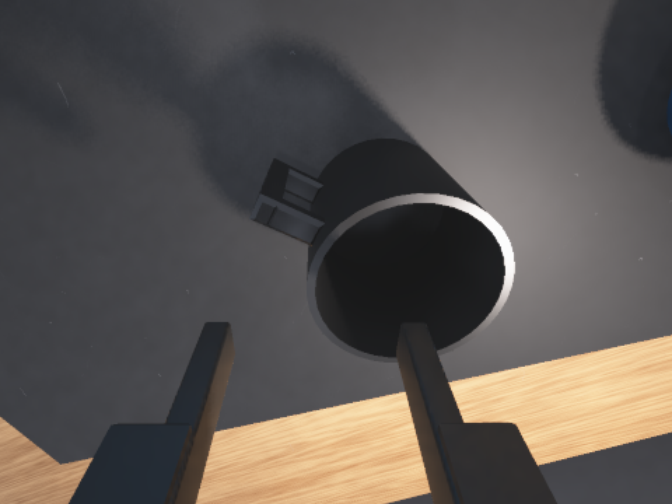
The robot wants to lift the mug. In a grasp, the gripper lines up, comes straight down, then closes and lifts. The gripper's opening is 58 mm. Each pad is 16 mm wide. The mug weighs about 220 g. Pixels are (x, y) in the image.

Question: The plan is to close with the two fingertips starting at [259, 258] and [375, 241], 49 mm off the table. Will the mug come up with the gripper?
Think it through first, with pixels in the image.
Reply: Way in: clear.
The fingers overlap it by 35 mm from their tips.
Width at the pads: 5 mm
Once gripped, the pads press on it head-on.
Weight: about 220 g
Center of mass: [378, 231], 35 mm horizontally from the middle of where it's gripped
The pads can hold that.
Answer: Yes
